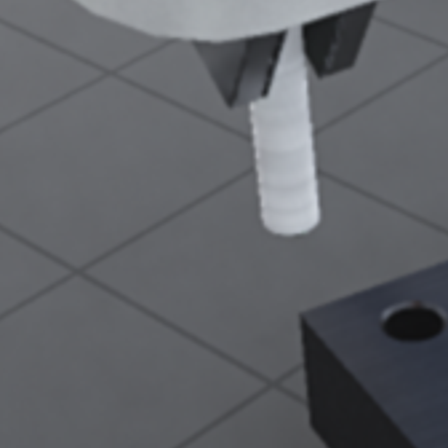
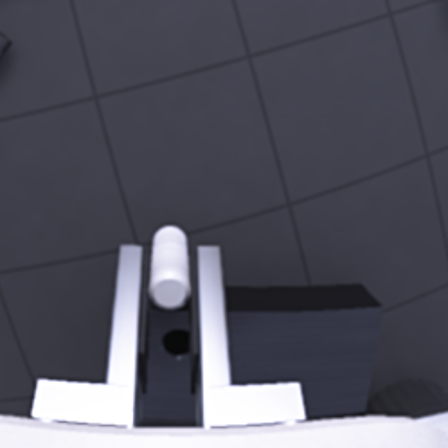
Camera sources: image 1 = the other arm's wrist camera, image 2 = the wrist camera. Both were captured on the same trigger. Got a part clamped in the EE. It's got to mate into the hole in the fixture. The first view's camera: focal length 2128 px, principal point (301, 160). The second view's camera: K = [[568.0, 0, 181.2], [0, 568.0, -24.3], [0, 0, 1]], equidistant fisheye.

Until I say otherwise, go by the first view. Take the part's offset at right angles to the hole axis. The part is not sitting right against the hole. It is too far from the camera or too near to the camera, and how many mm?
Too far from the camera, by 28.0 mm.
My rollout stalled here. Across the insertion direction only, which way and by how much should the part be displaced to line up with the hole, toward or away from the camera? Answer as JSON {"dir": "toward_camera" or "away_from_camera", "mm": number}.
{"dir": "toward_camera", "mm": 28.0}
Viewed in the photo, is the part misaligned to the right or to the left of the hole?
Left
